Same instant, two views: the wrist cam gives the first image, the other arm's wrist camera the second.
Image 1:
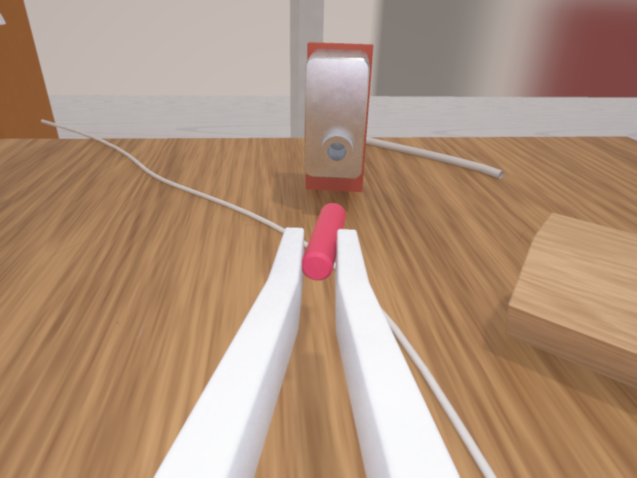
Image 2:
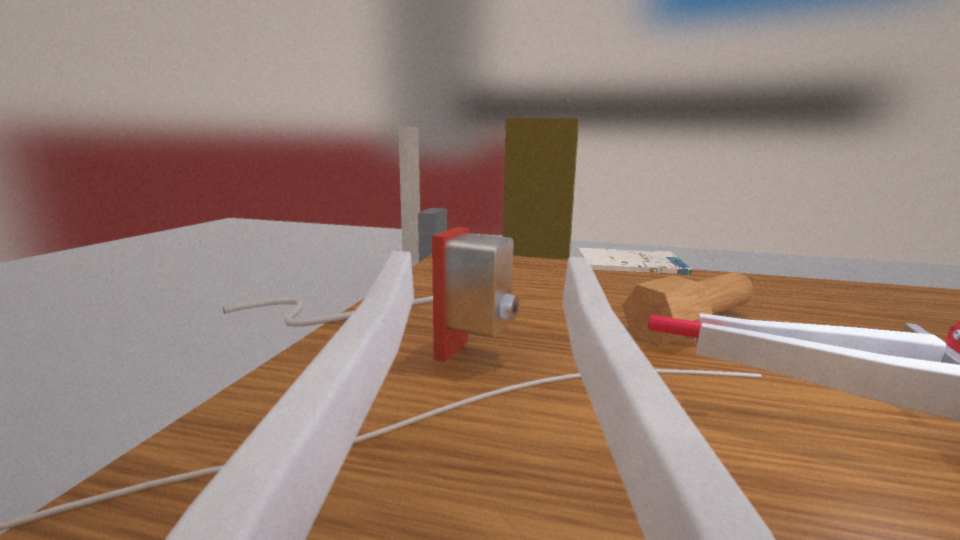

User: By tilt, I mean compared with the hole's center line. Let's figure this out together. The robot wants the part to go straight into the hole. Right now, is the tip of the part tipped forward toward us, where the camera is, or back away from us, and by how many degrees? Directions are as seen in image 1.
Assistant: Back away from us, 2 degrees.

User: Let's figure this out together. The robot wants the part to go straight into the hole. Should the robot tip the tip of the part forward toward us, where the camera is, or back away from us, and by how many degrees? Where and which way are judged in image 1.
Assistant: Forward toward us, 2 degrees.

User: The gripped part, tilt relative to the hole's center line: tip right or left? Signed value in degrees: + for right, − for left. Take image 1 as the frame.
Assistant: +5

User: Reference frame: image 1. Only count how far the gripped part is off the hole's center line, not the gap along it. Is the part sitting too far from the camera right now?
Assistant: No

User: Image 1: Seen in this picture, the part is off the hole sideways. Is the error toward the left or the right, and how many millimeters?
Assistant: Toward the right, 2 mm

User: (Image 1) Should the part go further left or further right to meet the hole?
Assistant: left
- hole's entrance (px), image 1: (336, 151)
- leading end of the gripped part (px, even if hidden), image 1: (333, 214)
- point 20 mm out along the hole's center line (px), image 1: (335, 164)
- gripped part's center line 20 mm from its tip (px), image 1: (325, 239)
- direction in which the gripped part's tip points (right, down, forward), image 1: [0.15, -0.44, 0.89]
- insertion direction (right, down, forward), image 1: [0.07, -0.48, 0.87]
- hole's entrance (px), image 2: (515, 308)
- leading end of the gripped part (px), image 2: (649, 322)
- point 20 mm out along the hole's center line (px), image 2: (544, 312)
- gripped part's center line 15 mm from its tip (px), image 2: (676, 326)
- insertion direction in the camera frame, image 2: [-0.92, -0.12, 0.38]
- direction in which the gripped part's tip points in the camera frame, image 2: [-0.88, -0.10, 0.46]
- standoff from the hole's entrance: 83 mm
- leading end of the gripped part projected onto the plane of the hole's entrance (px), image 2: (516, 301)
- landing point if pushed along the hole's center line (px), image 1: (340, 144)

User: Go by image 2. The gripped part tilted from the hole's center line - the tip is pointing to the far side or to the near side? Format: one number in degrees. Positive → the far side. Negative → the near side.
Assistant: +5

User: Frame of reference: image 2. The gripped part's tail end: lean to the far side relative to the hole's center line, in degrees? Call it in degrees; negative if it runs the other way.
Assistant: -5
